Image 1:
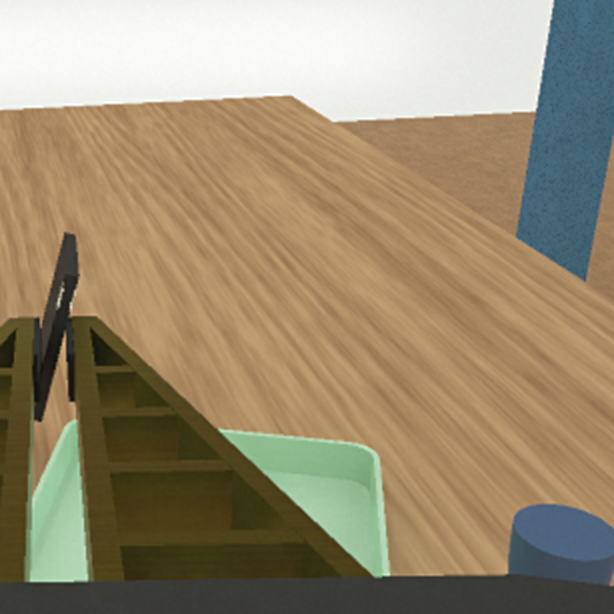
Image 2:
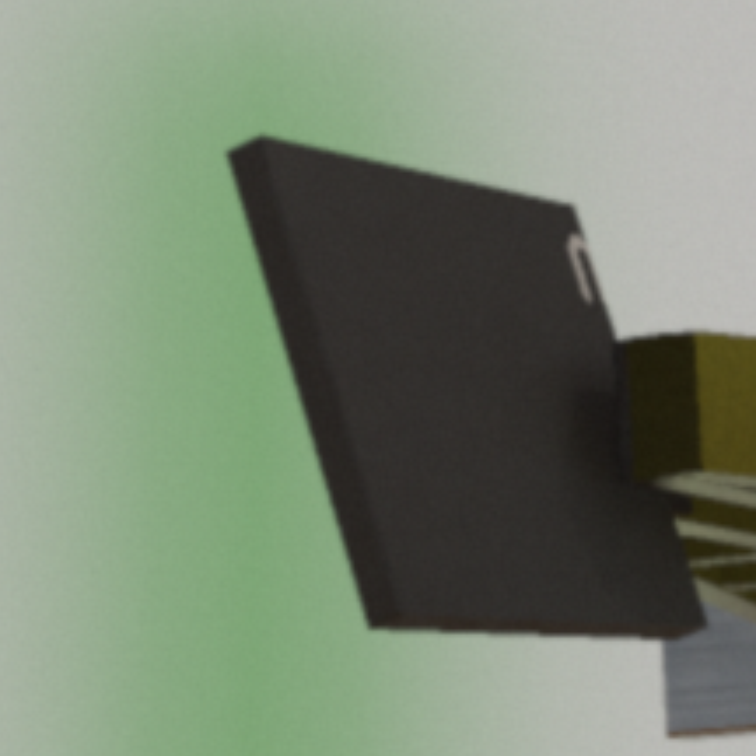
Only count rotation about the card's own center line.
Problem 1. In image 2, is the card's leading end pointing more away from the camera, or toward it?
Toward
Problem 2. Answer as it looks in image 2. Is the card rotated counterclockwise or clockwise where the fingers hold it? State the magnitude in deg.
15.0° counterclockwise
